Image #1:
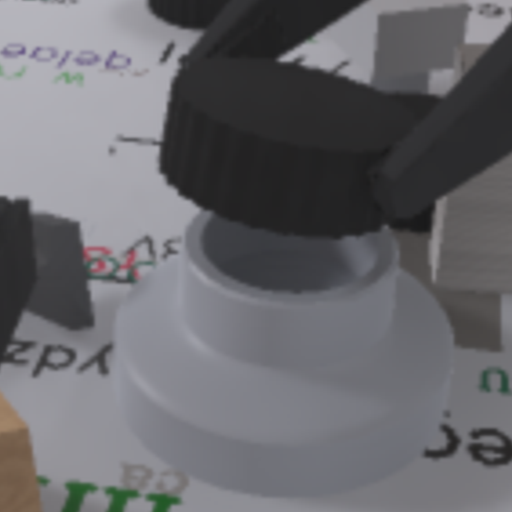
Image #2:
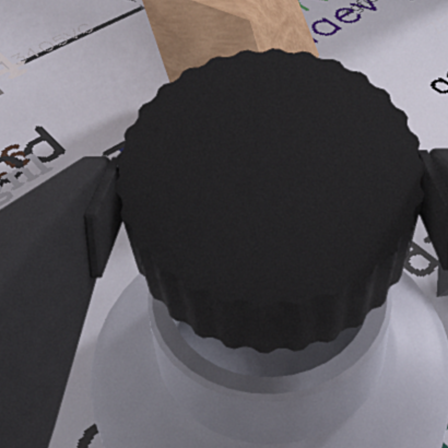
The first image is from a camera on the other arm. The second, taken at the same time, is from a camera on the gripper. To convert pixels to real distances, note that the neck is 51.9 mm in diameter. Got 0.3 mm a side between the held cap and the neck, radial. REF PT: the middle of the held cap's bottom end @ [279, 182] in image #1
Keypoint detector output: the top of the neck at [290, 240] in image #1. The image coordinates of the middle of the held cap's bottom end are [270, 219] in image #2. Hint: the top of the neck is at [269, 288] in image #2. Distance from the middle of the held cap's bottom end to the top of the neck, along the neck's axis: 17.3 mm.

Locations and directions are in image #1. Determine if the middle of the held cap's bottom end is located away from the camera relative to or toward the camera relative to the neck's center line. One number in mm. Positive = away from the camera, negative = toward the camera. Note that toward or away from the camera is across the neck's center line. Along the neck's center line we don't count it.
-2.3

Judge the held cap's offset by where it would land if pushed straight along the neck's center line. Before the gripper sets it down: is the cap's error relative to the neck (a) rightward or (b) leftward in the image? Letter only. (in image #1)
b

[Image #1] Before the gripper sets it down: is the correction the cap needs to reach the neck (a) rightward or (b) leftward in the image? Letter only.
a

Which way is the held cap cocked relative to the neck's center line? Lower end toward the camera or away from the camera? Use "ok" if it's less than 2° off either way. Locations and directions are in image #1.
Toward

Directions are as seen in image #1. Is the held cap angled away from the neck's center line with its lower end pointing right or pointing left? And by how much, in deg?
8° left

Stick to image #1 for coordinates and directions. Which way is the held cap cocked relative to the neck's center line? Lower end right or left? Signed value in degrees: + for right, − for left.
-8

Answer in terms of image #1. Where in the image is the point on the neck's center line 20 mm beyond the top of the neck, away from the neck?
[294, 167]

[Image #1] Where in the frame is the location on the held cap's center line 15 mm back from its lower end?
[292, 121]

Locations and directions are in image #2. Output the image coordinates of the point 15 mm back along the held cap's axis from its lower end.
[269, 178]

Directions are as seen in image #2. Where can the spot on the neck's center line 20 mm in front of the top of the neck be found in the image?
[267, 225]

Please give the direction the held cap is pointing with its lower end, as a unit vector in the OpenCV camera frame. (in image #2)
[0.02, 0.58, 0.81]

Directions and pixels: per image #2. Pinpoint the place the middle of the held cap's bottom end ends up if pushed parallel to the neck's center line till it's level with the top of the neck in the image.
[272, 273]

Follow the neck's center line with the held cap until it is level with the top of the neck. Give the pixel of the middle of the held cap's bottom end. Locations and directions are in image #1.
[275, 245]
